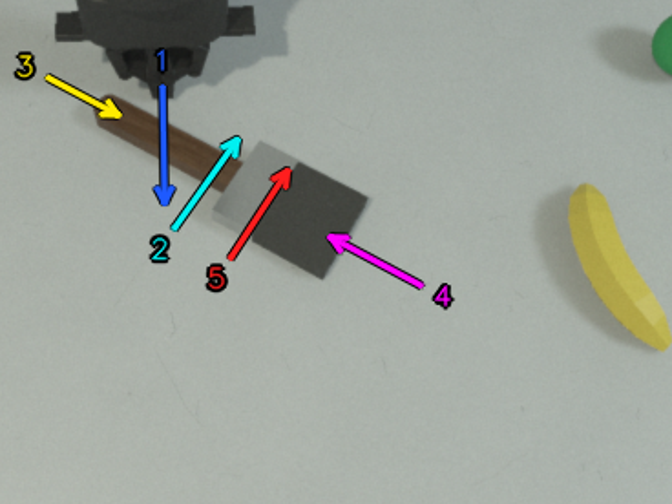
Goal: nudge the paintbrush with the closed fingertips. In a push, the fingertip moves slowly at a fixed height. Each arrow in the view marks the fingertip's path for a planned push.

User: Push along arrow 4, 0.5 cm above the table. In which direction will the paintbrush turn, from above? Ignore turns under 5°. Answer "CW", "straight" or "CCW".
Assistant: straight
